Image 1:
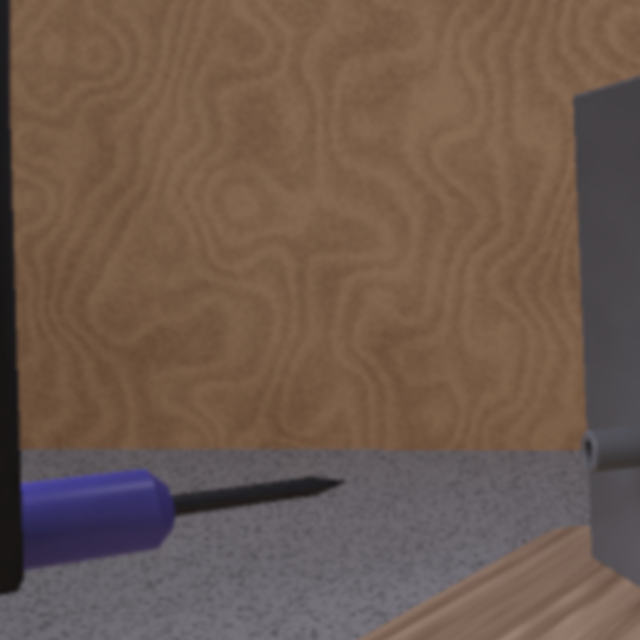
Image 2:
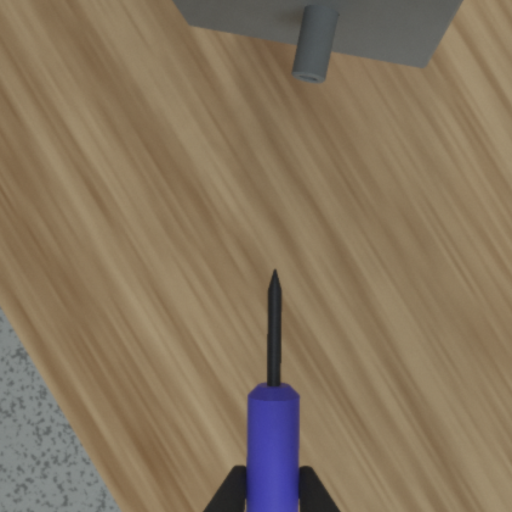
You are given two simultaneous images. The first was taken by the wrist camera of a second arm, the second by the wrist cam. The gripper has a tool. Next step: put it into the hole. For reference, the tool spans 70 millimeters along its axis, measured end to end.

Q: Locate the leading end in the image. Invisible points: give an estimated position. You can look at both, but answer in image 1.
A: [344, 481]

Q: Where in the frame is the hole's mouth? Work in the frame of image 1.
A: [587, 452]

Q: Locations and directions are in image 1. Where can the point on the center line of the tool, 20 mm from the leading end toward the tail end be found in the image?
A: [189, 503]

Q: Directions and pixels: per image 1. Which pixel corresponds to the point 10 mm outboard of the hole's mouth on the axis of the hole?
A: [526, 459]

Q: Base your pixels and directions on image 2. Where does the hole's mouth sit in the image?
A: [307, 79]

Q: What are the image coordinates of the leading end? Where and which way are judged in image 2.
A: [275, 268]

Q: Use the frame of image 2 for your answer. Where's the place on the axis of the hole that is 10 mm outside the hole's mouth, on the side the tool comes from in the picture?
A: [297, 130]

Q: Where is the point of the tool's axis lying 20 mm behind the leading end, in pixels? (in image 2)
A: [273, 372]

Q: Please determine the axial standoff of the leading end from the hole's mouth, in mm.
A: 36.8 mm

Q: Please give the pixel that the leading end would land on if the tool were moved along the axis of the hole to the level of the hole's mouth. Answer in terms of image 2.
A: [313, 80]

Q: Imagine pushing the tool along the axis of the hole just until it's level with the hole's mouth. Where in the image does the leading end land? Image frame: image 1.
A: [590, 453]

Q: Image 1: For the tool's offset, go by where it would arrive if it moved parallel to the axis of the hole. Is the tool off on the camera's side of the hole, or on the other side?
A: the camera's side

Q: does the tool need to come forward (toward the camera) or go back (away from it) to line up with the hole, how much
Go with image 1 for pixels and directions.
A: back, 1.0 mm

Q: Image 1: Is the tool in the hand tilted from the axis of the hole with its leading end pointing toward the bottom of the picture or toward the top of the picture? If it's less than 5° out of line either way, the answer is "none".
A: none

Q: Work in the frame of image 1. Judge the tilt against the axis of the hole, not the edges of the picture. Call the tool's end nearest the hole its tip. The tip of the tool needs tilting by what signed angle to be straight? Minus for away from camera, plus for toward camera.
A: +11°

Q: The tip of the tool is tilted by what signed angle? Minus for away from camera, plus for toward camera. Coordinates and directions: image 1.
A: -11°
